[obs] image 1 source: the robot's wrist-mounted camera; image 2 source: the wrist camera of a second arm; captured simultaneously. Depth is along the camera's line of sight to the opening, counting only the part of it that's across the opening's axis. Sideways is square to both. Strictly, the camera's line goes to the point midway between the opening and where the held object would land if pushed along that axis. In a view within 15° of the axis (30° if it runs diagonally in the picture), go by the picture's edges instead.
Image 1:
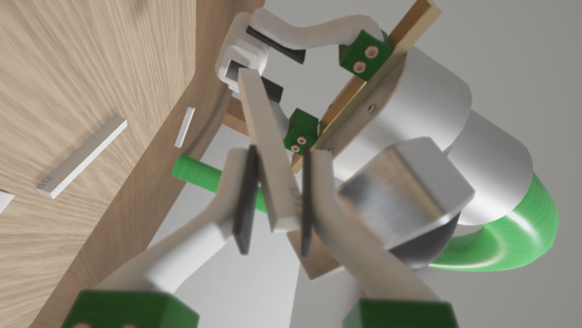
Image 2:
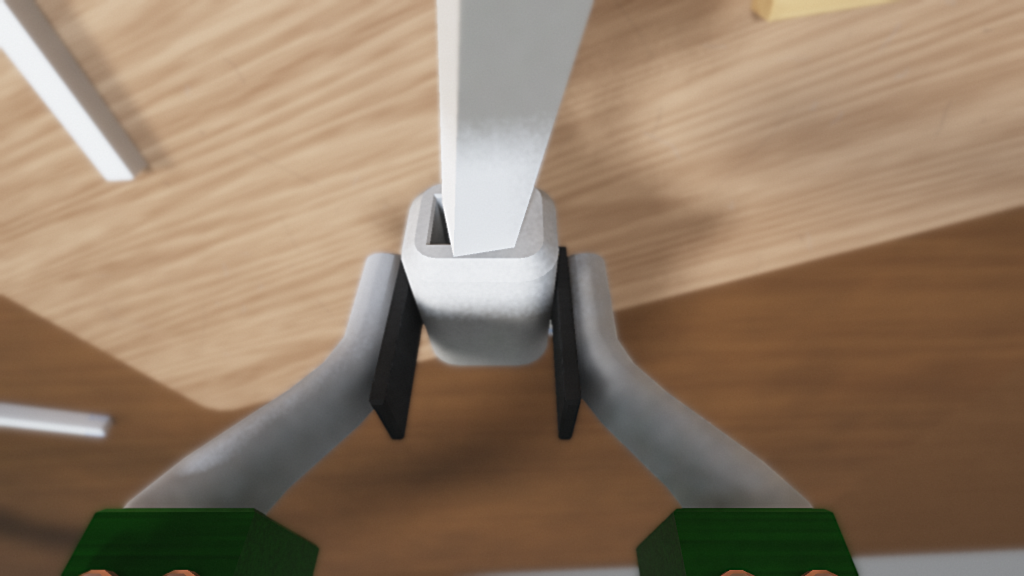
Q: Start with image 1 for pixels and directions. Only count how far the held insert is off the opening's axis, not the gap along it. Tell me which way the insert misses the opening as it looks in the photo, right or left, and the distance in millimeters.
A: Right, 4.6 millimeters
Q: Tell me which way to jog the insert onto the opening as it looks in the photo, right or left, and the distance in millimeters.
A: Left, 4.6 millimeters
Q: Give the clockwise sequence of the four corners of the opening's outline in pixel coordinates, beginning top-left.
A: [230, 59], [251, 69], [244, 85], [224, 76]
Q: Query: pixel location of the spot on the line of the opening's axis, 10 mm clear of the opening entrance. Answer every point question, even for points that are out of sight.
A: [233, 85]
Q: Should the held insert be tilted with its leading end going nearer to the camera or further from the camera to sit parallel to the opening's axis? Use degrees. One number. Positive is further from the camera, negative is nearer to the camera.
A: -7
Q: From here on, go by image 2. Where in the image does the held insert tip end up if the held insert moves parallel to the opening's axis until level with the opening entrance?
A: [479, 240]
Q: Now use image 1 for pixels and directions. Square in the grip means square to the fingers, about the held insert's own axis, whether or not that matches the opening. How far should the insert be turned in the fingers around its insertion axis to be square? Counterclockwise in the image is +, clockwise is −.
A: 13°
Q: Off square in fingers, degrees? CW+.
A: +13°
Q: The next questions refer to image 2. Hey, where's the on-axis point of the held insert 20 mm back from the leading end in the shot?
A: [489, 132]
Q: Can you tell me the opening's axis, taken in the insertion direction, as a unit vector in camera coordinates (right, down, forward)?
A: [0.00, 0.58, 0.82]
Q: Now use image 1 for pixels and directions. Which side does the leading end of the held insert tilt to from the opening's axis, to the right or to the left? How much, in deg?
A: 16° left
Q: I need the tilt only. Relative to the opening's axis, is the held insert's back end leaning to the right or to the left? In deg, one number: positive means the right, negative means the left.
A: 16
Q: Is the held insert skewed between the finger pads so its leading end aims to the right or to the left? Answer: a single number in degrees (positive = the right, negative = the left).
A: -17
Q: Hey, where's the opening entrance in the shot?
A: [237, 73]
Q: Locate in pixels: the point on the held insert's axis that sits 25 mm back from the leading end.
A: [257, 110]
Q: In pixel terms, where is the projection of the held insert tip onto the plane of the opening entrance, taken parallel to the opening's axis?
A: [248, 73]
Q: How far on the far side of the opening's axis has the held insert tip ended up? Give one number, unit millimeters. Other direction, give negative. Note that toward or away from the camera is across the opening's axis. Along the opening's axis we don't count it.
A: -2.1
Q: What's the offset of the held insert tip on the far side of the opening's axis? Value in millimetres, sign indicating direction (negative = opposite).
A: -2.1
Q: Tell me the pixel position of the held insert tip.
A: [247, 76]
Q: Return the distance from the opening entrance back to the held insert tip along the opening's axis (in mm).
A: 3.2
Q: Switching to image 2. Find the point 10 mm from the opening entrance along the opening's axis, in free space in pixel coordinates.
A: [457, 166]
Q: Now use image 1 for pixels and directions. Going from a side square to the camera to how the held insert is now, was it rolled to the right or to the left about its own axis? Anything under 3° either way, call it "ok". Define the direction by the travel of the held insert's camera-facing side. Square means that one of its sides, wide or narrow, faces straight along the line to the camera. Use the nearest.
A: Right
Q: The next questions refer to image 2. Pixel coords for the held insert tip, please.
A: [477, 225]
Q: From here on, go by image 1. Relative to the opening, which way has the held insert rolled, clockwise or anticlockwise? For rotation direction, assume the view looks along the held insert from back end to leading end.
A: Anticlockwise
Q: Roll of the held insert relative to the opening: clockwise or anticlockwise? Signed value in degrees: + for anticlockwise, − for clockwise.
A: 14
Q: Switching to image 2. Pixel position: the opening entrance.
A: [464, 218]
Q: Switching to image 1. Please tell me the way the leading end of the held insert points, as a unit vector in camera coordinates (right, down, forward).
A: [-0.26, -0.73, 0.63]
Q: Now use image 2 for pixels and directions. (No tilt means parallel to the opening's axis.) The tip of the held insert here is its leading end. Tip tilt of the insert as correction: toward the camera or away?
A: As correction, the tip should be tilted 16° toward the camera.
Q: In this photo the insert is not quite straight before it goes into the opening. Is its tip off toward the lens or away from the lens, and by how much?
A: Away from the lens, 16°
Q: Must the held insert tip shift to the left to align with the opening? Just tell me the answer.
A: Yes
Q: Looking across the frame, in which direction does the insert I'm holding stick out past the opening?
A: To the right.
